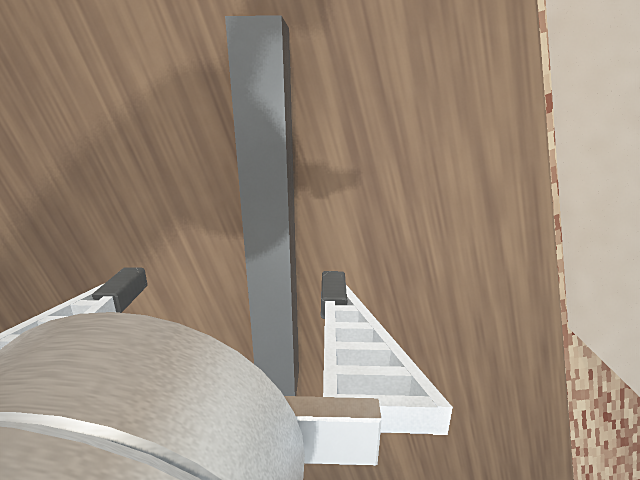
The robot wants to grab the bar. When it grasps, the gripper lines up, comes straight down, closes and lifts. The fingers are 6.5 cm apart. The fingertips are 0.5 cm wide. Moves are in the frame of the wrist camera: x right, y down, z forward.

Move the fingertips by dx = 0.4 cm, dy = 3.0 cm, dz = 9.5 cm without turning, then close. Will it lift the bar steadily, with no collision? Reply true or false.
true

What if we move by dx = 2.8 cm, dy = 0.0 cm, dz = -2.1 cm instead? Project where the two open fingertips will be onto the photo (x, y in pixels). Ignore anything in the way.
(203, 283) and (412, 287)
